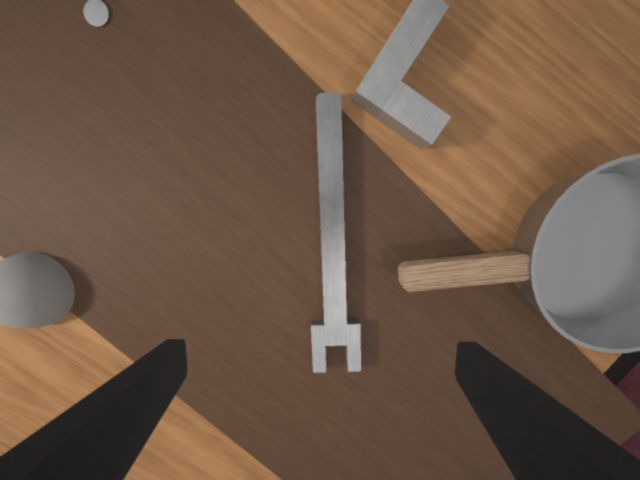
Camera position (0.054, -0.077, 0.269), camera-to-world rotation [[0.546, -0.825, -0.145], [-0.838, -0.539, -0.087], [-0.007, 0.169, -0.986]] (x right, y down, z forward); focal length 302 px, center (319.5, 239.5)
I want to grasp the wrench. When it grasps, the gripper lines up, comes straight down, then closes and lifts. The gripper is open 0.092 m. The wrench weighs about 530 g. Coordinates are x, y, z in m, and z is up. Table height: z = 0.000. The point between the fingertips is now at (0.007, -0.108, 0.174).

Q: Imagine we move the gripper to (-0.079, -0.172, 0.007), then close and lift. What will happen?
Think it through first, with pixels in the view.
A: Open fingertips: (280, 364) and (378, 365)
Their height above the table: 0.007 m
Way in: clear.
The fingers overlap it by 0.005 m from their tips.
Width at the pads: 0.044 m
Once gripped, the pads press on it head-on.
Weight: about 530 g
Center of mass: (333, 254), 0.107 m horizontally from the middle of where it's gripped
That's more twist than the pads can resist.
Answer: It swings in the fingers, since they grip too far from its center of mass.
